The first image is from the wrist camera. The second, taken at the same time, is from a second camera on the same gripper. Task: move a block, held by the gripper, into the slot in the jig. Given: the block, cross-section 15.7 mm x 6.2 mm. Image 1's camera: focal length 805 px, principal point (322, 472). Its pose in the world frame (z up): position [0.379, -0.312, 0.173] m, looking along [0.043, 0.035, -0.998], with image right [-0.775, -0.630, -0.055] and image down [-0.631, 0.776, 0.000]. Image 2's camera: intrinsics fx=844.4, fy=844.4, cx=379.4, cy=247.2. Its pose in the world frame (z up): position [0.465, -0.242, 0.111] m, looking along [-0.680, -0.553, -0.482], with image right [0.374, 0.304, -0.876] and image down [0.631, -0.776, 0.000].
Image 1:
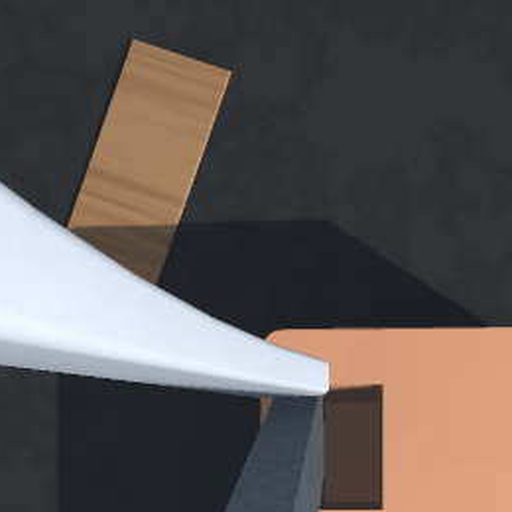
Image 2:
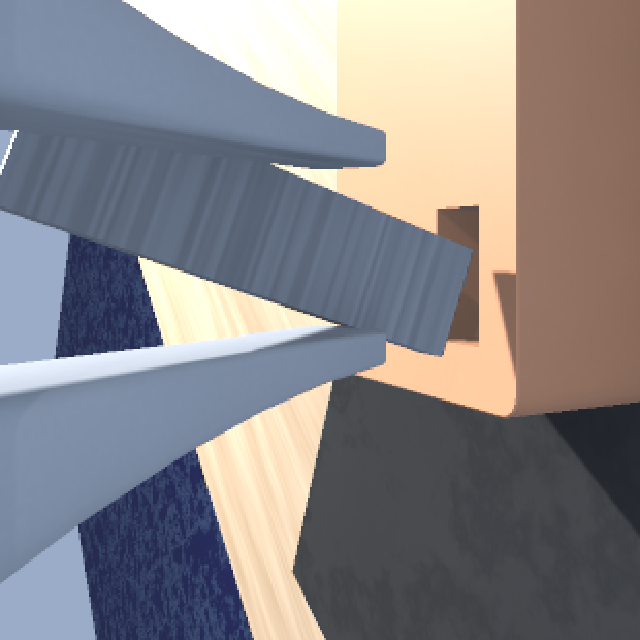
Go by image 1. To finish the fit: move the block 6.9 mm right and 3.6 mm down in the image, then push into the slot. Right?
No. Tilt the block's rear end 19.4° up in the image, pivoting on its tip. Then make that move, and slide it straight in.
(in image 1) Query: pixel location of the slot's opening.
(348, 447)
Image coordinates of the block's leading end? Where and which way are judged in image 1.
(304, 423)
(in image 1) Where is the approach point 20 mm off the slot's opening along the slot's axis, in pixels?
(344, 442)
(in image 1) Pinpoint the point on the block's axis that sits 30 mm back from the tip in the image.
(287, 489)
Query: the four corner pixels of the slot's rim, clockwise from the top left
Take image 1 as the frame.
(314, 384), (382, 384), (382, 510), (314, 509)
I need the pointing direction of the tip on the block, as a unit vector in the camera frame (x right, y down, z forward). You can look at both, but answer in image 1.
[0.05, -0.33, 0.94]
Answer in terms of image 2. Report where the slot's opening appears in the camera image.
(457, 275)
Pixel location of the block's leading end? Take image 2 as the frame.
(447, 302)
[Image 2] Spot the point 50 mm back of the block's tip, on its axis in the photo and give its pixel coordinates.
(105, 172)
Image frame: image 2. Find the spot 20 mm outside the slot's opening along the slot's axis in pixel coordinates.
(339, 277)
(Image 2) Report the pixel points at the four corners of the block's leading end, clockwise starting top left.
(451, 253), (472, 253), (443, 354), (423, 350)
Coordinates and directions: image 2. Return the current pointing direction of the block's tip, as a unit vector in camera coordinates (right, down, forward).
[0.83, 0.33, 0.45]
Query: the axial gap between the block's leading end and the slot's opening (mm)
6.3 mm
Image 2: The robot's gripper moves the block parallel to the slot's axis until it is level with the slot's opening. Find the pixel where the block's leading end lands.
(483, 301)
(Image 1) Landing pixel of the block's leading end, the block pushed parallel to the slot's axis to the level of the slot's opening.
(307, 425)
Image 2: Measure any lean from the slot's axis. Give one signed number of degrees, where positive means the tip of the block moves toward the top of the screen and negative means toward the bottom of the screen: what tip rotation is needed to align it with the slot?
19.4
